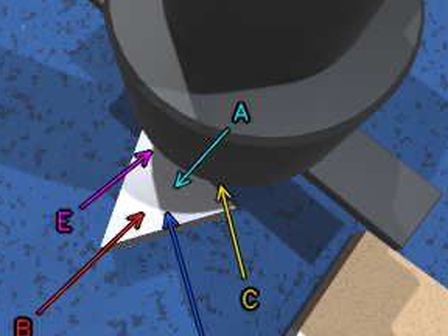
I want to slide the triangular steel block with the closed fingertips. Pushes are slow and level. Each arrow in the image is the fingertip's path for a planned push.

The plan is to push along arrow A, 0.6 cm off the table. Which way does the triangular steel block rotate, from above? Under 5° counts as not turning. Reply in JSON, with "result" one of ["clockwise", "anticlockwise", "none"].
{"result": "none"}
